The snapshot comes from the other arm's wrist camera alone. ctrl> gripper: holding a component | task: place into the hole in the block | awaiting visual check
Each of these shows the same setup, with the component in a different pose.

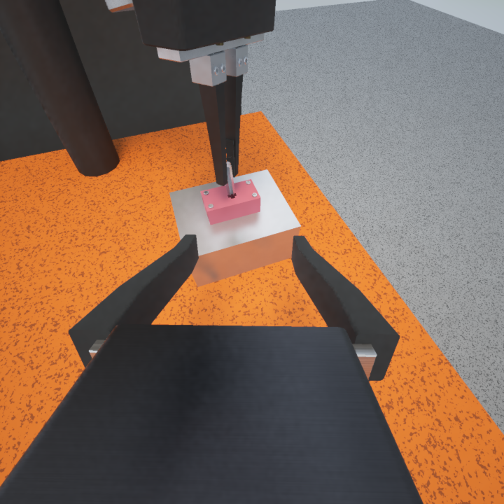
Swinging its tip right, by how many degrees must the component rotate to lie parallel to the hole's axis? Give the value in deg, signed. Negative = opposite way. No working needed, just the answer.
-2

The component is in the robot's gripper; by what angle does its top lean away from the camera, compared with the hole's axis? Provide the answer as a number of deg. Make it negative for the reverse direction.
-8

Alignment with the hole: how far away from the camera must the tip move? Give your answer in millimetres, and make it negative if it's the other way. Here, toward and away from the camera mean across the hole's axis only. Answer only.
-3

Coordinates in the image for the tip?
[231, 192]

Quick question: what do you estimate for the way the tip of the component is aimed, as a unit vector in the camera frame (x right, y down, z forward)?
[0.02, 0.41, 0.91]

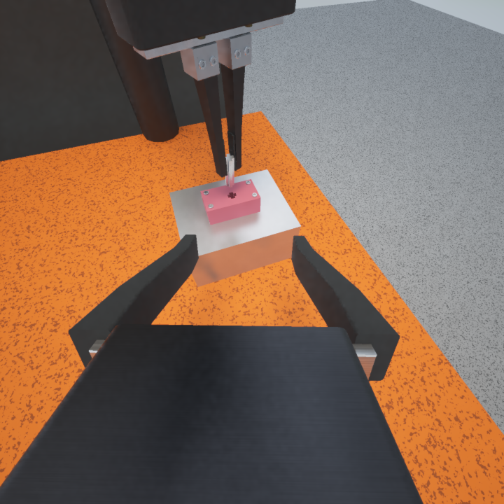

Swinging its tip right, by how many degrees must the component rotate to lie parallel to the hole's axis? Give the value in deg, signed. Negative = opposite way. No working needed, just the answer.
+3

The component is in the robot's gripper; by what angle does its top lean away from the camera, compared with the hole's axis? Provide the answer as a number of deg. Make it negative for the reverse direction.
-13

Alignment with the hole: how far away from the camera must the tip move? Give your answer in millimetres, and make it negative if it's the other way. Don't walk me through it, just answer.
-5

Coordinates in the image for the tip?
[229, 184]

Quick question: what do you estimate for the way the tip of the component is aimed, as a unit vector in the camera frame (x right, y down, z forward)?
[-0.08, 0.35, 0.94]

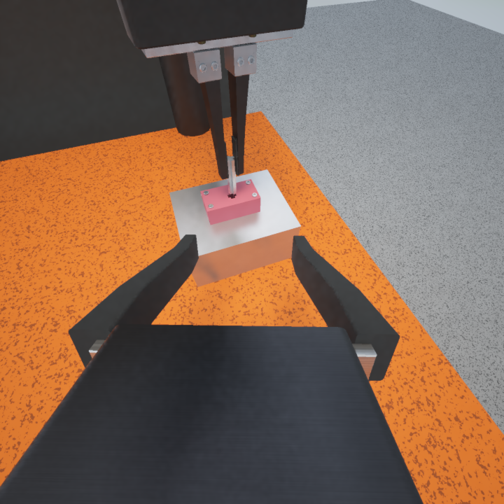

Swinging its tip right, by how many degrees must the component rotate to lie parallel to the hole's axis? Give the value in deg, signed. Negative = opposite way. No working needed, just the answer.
+1

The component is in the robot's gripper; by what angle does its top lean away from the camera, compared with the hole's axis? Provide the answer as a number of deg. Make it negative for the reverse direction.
+2

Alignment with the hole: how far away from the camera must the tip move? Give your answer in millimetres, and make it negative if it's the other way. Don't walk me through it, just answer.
+1

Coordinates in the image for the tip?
[232, 191]

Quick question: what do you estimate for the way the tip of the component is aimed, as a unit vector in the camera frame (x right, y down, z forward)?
[-0.01, 0.58, 0.82]

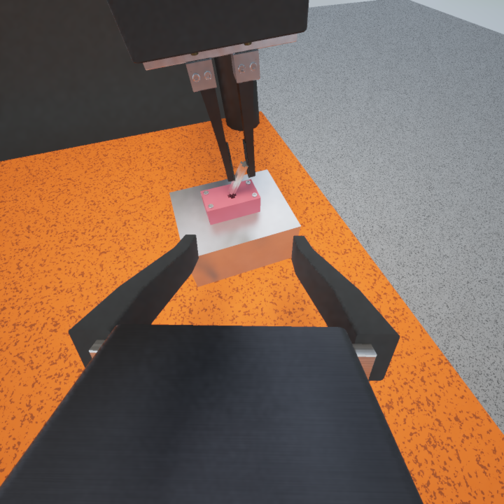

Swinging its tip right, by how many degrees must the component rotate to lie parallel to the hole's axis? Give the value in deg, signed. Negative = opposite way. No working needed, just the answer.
+21

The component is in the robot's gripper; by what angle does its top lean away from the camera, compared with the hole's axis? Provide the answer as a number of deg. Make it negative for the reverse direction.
-7

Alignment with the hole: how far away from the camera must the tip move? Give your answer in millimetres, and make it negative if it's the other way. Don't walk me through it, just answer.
-2

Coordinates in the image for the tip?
[231, 191]

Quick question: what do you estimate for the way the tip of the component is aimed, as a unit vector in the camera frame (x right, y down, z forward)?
[-0.37, 0.45, 0.82]

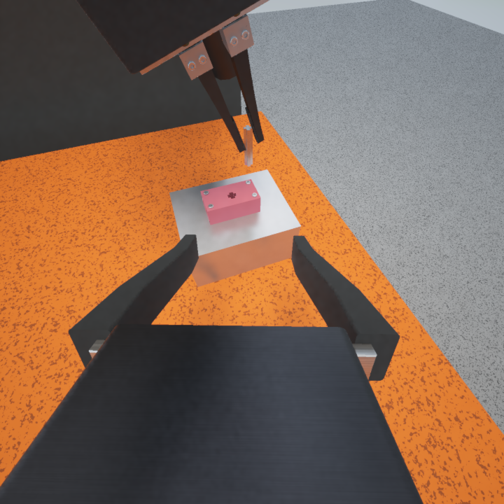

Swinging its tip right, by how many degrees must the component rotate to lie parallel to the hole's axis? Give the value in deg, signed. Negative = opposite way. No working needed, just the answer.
0

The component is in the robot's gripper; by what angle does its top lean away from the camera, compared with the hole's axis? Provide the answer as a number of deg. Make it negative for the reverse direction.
0

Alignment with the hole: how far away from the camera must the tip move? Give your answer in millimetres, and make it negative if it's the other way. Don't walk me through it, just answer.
-27

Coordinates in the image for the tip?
[248, 163]

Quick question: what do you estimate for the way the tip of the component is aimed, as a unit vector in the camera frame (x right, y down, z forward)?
[0.00, 0.54, 0.84]

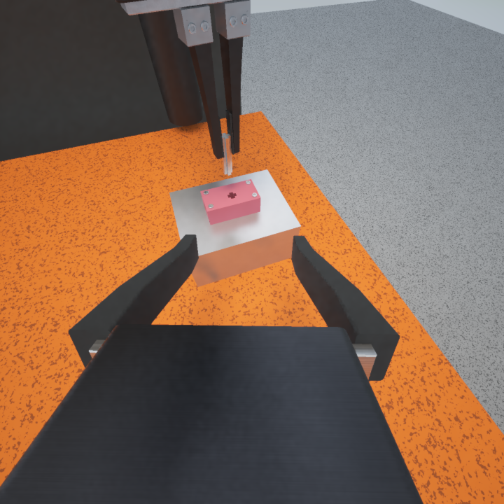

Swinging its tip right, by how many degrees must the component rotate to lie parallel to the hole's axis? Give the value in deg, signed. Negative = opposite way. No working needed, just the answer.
+2

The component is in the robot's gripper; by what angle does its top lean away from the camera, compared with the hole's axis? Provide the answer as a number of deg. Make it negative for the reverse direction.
-2

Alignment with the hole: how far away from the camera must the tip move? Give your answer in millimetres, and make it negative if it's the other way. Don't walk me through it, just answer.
-7

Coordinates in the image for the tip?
[227, 172]

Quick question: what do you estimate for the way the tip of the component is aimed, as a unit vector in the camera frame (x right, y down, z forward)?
[-0.03, 0.52, 0.85]
